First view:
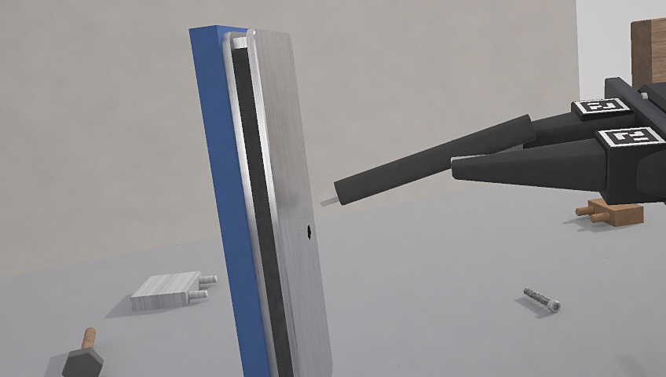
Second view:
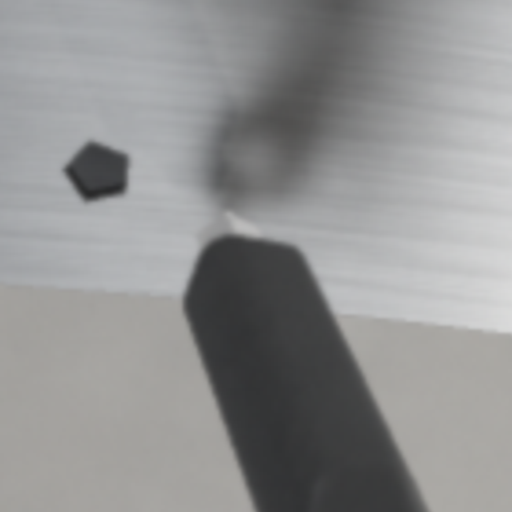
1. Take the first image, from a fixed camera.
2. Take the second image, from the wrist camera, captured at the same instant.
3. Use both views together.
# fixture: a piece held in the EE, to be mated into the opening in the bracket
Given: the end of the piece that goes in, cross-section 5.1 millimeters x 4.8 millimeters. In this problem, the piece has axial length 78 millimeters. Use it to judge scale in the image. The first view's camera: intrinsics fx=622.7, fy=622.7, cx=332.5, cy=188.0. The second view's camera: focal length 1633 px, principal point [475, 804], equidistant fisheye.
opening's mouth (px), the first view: [309, 232]
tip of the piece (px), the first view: [320, 200]
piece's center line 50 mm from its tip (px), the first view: [452, 154]
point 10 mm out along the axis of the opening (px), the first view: [336, 230]
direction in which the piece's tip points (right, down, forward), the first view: [-0.93, 0.32, 0.19]
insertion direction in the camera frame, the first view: [-0.98, 0.08, 0.18]
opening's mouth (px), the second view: [98, 172]
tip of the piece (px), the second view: [225, 238]
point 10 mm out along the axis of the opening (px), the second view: [84, 224]
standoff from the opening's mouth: 4.9 mm
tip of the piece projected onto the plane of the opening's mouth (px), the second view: [228, 212]
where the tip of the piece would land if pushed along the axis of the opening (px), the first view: [306, 201]
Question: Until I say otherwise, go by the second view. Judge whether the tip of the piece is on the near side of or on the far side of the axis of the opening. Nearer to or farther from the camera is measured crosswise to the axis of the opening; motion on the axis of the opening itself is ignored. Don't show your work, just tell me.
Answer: far side
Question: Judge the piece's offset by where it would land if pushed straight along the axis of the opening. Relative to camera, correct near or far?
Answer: Near
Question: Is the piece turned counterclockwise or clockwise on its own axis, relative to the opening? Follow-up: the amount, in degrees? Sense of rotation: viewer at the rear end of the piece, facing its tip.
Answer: clockwise, 12°
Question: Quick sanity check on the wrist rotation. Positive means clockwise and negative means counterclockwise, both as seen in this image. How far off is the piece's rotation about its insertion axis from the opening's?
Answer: 12°
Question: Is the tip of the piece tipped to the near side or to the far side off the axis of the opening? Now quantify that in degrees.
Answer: near side, 1°
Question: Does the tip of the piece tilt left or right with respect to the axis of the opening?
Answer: left
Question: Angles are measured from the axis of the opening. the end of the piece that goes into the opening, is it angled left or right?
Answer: left
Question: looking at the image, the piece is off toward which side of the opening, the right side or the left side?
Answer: the right side
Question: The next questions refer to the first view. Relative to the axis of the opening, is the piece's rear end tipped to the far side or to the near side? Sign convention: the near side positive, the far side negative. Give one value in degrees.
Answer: 1
